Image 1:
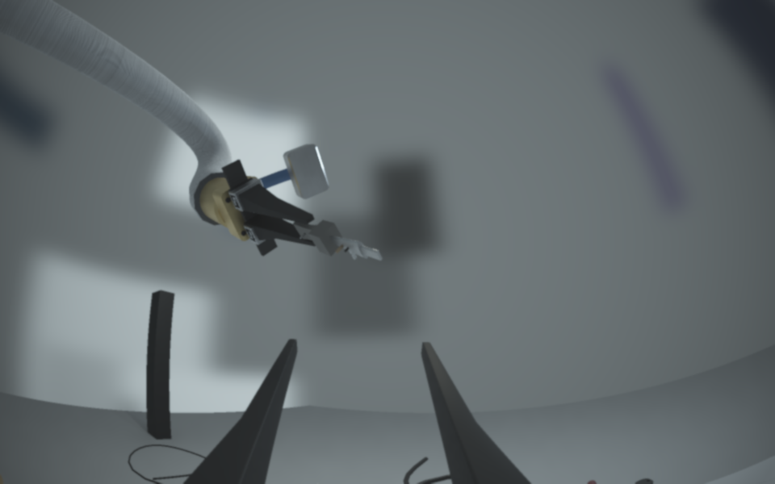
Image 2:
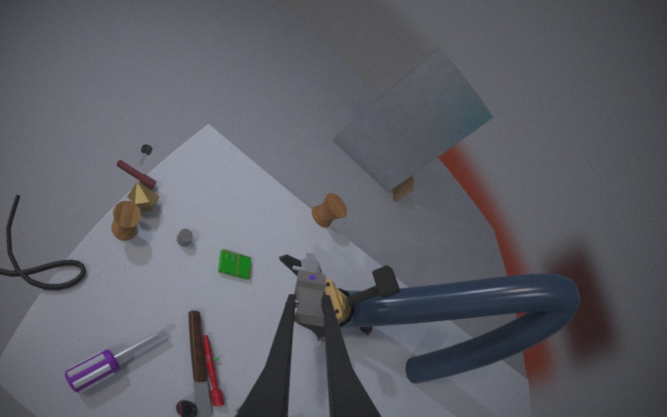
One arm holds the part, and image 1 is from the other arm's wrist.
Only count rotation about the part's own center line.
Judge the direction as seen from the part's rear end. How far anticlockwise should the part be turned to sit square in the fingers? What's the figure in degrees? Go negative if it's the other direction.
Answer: 10
